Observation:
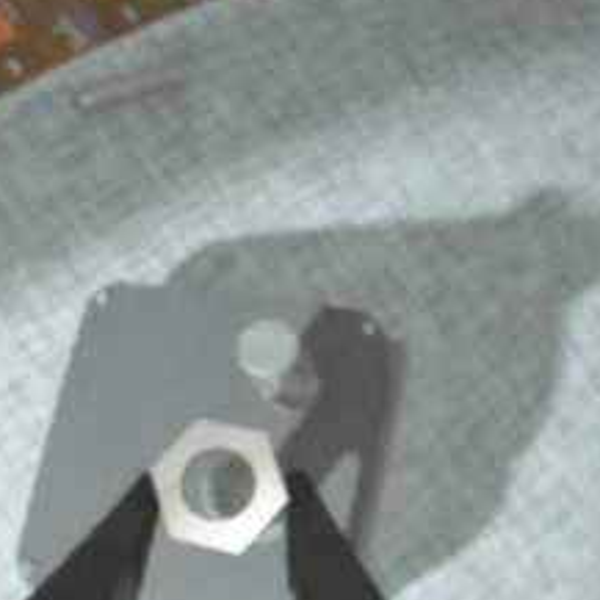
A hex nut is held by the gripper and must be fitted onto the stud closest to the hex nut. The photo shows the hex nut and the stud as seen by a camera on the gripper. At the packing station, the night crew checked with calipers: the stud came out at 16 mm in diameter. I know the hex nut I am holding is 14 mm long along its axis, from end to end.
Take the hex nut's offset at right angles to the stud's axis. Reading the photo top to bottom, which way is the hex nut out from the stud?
Toward the bottom
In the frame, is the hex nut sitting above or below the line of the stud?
Below
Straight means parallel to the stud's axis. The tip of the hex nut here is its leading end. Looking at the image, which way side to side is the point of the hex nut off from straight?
Left
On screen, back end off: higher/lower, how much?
Lower, 6°
